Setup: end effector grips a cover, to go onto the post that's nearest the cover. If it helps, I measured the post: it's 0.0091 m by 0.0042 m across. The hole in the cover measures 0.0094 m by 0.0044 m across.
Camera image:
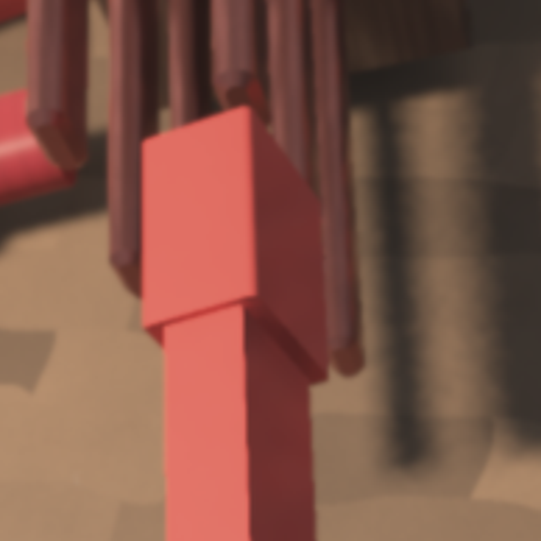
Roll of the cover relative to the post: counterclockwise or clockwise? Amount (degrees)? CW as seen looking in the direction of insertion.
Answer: counterclockwise, 11°
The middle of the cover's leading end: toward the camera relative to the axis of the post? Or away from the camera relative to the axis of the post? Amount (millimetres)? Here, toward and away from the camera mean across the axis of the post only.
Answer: toward, 2.6 mm
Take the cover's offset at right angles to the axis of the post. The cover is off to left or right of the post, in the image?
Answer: Left
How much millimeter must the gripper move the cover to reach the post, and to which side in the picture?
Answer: 1.0 mm to the right
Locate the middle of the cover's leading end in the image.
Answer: x=234, y=172
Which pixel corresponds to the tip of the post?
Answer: x=243, y=111
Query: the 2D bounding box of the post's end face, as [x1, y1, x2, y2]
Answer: [226, 86, 260, 135]
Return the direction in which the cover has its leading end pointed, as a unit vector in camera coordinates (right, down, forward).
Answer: [-0.03, -0.94, 0.34]
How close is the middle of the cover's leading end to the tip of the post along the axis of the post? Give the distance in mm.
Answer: 8.8 mm
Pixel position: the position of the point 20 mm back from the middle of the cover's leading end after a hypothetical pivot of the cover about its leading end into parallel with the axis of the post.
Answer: x=240, y=367
